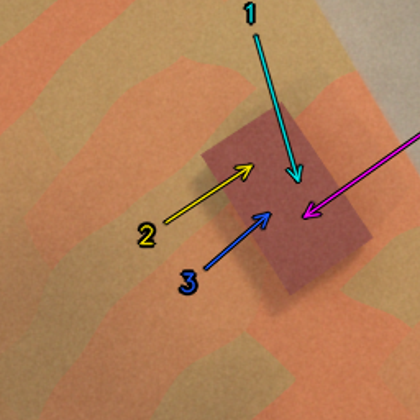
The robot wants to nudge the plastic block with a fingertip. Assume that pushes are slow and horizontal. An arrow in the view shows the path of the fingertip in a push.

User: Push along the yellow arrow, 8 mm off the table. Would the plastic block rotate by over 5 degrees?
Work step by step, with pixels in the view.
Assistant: The push goes from (165, 222) to (250, 166).
In the view, it goes mostly right.
The center of mass is at (287, 197).
The push's line passes above the center of mass.
Pushing right, above the center of mass, turns it clockwise.
Answer: Yes.
